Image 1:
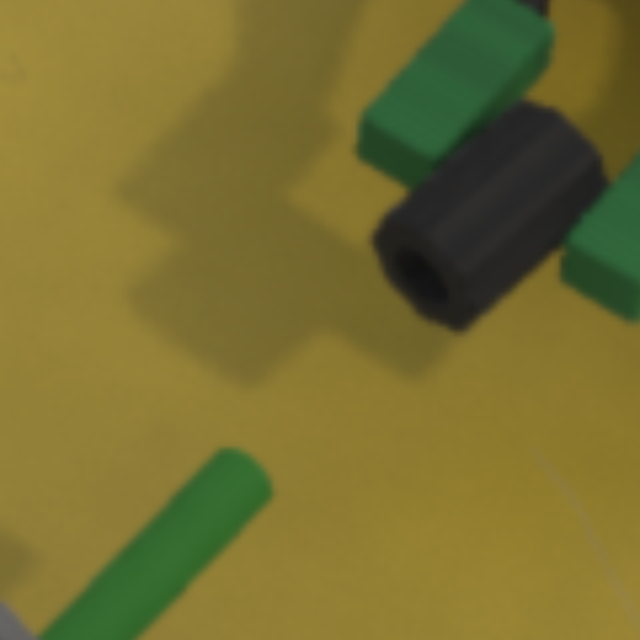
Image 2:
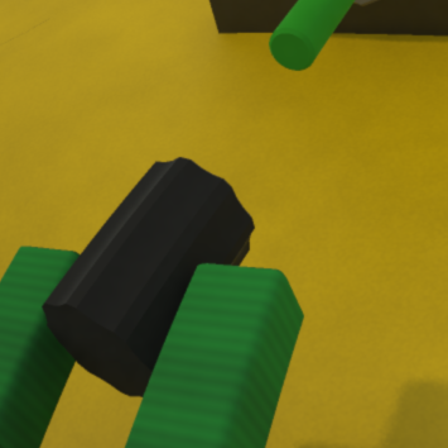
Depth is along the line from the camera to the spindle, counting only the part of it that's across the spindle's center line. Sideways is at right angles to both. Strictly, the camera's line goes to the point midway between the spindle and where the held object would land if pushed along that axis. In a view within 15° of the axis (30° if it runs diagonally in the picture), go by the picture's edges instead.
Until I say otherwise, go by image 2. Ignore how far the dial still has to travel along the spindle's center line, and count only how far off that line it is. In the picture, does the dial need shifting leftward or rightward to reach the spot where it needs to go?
It needs shifting leftward.

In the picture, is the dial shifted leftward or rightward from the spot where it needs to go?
It's shifted rightward.

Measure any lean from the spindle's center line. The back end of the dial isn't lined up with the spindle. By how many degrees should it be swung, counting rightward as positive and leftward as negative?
+6°
